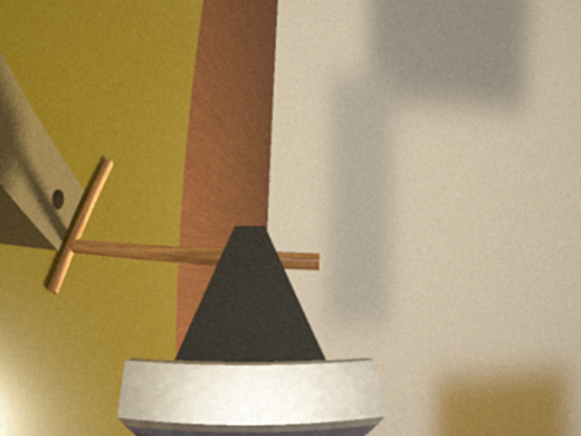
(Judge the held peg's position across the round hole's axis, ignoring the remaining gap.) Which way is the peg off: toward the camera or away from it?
Away from the camera, 7 mm.

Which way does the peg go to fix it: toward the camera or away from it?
Toward the camera, 7 mm.

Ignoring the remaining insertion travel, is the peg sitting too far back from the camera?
Yes.

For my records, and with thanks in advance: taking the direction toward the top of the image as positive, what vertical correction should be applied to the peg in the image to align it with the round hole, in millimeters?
+13 mm

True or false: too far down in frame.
True

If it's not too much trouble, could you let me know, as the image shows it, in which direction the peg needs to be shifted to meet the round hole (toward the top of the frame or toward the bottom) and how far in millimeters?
Toward the top of the frame, 13 mm
